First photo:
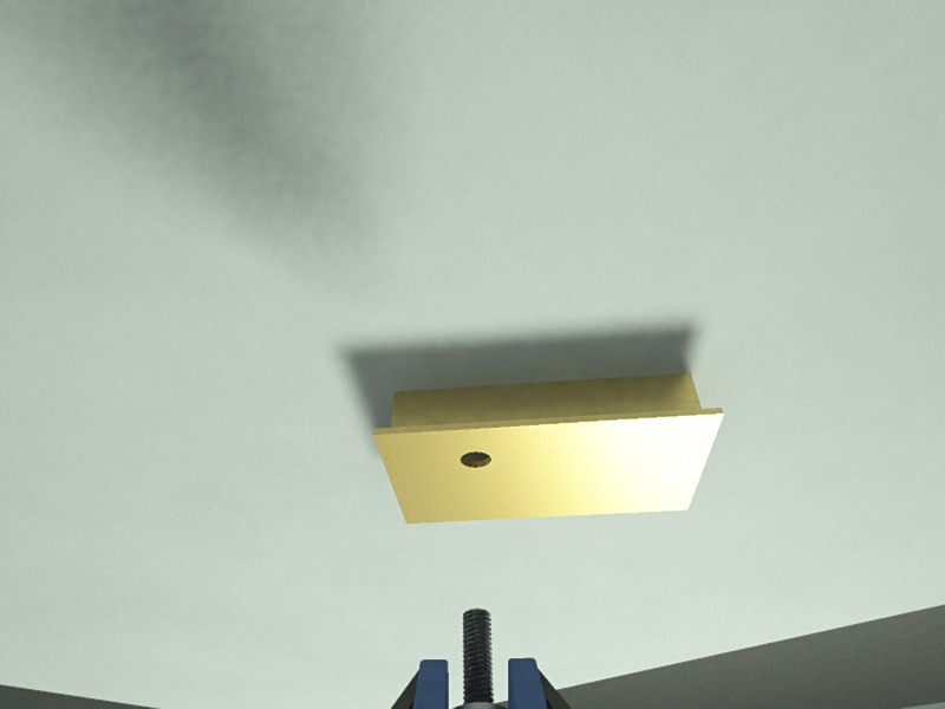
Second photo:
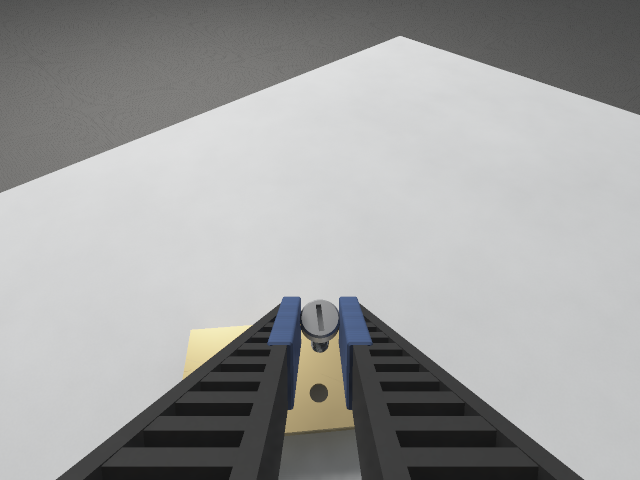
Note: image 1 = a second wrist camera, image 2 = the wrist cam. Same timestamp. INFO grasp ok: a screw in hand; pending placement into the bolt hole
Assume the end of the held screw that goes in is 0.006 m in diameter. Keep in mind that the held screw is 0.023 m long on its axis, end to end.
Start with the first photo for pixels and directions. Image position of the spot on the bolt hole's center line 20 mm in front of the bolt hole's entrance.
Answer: (477, 541)
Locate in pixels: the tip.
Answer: (476, 614)
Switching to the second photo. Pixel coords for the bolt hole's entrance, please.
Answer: (318, 392)
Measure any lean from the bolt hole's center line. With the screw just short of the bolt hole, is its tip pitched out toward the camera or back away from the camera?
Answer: Back away from the camera
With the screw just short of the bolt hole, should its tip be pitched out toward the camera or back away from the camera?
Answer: Out toward the camera
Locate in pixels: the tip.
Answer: (319, 344)
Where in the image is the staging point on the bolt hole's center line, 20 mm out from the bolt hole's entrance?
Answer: (318, 373)
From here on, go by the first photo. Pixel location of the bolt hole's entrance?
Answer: (475, 459)
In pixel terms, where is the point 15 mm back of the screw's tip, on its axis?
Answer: (478, 692)
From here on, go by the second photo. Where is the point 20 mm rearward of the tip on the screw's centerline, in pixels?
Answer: (319, 321)
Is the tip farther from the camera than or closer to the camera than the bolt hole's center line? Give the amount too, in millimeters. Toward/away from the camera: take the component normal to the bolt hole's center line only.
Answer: Farther, 4.2 mm
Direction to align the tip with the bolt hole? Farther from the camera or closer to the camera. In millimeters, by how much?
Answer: Closer, 4.2 mm
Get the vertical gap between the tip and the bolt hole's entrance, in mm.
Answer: 34.0 mm
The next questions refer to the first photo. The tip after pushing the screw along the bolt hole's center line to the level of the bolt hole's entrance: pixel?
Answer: (474, 468)
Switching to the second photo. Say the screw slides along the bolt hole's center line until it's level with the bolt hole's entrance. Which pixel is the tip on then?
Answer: (319, 382)
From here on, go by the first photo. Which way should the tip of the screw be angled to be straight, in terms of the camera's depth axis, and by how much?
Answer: Toward the camera, 8°
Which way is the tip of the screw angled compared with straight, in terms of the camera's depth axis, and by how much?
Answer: Away from the camera, 8°
